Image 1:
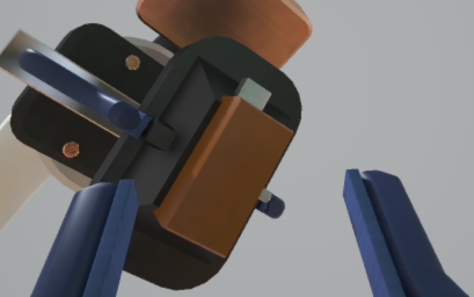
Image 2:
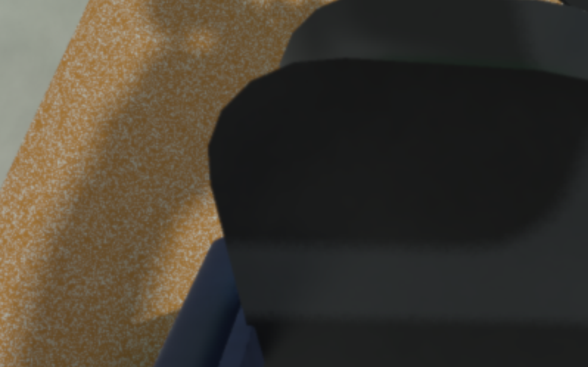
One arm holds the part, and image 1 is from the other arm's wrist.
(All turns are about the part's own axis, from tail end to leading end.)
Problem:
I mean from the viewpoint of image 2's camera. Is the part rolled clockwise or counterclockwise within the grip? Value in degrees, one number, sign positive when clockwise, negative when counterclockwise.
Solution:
1.6

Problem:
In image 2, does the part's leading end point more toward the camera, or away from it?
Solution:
away

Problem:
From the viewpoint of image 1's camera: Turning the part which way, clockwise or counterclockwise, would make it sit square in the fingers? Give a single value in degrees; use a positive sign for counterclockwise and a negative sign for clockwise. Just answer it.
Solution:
-1.6

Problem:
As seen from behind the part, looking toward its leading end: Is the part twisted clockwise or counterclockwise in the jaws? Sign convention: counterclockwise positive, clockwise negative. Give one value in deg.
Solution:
-1.6

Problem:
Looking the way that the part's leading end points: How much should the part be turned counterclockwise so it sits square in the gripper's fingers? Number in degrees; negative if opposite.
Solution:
1.6
